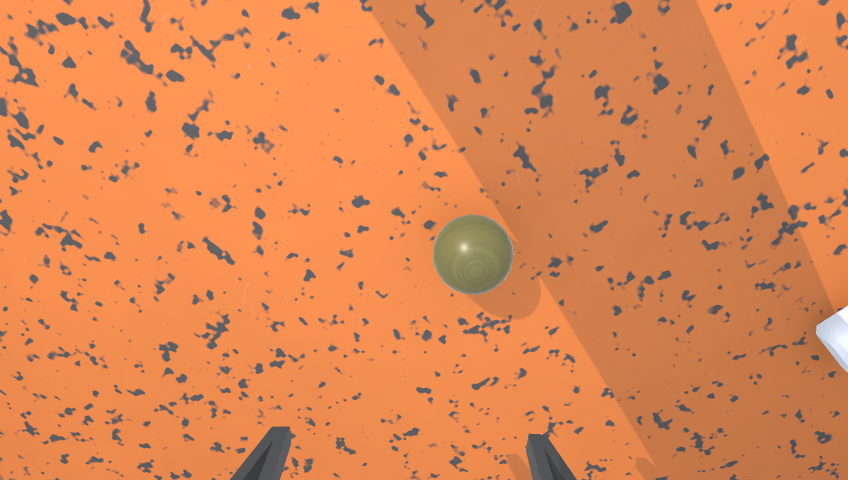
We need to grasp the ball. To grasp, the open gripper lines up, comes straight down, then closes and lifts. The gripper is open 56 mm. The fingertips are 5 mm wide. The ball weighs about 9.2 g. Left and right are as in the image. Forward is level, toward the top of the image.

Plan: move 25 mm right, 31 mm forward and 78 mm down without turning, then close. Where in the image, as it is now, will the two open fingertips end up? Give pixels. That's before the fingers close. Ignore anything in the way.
(406, 205) and (561, 211)

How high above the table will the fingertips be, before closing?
21 mm

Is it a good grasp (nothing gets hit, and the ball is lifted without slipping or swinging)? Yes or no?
No
